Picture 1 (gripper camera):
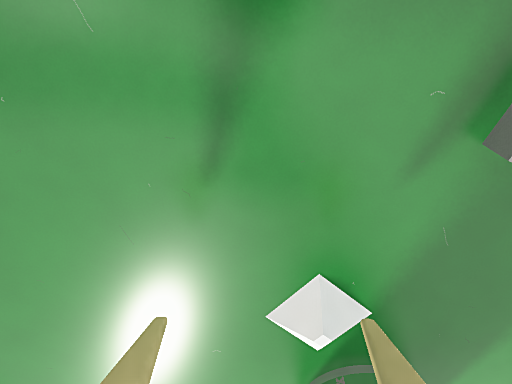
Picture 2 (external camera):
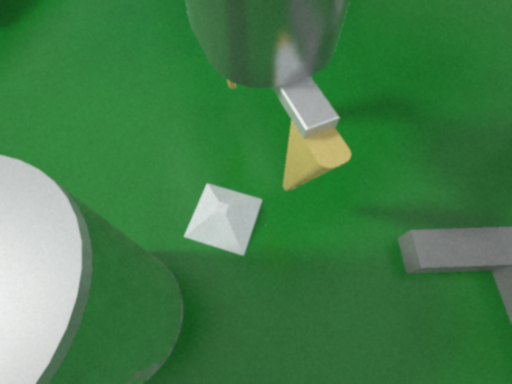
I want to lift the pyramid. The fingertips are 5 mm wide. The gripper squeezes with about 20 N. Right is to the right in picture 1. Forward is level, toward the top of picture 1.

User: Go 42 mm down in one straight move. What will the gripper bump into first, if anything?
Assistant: The table
